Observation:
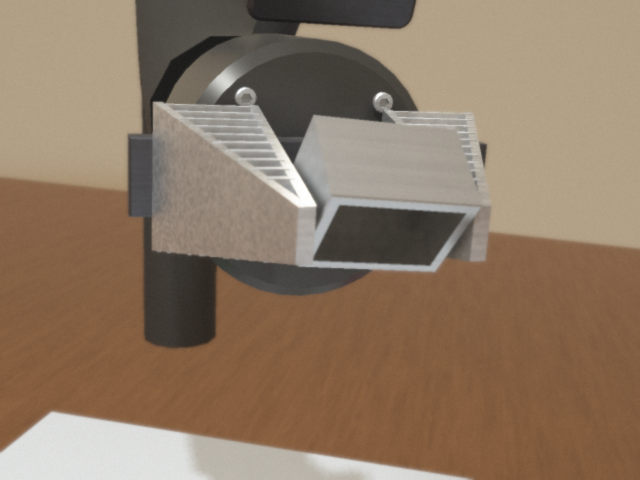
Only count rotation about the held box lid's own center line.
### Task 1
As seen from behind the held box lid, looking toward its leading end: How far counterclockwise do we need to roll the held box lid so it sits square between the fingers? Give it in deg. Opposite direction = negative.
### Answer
-5

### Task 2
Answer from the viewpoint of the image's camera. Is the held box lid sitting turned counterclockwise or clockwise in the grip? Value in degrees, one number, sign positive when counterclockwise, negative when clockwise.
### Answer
-5

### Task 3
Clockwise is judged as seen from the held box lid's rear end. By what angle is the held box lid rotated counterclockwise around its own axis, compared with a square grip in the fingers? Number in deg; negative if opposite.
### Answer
5

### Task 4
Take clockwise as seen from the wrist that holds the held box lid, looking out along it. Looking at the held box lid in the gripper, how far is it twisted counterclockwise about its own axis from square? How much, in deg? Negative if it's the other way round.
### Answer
5
